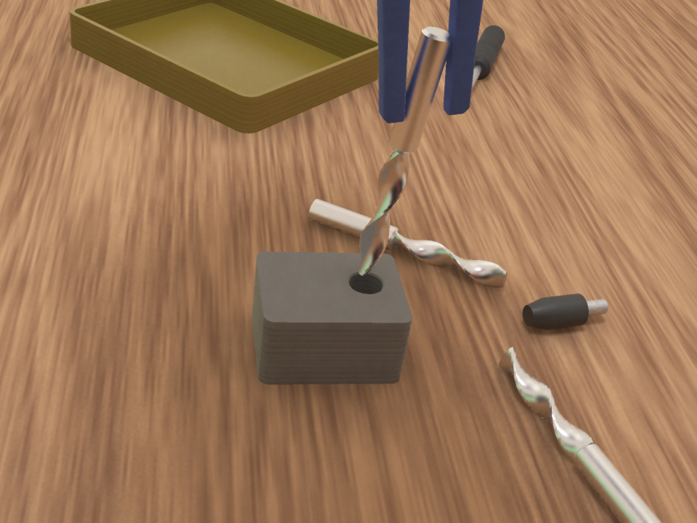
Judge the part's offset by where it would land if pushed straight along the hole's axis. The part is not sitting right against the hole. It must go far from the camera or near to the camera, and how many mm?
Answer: Near to the camera, by 3.9 mm.
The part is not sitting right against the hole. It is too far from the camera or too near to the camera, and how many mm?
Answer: Too far from the camera, by 3.9 mm.
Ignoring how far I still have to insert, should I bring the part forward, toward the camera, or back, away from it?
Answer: I should bring it forward.
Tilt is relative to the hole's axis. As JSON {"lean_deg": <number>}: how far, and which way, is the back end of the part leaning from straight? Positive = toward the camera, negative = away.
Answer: {"lean_deg": -2}
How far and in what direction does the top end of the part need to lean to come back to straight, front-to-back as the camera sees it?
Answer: 2° toward the camera
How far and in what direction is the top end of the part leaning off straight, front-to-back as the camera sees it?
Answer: 2° away from the camera
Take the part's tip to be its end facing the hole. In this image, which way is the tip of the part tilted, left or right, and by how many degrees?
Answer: Left, 7 degrees
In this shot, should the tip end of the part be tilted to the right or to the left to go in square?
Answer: It should be tilted to the right.
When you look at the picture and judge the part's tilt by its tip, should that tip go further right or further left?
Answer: The tip should go further right.
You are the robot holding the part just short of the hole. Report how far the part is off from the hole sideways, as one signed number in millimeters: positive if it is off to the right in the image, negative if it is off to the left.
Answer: -1.2 mm
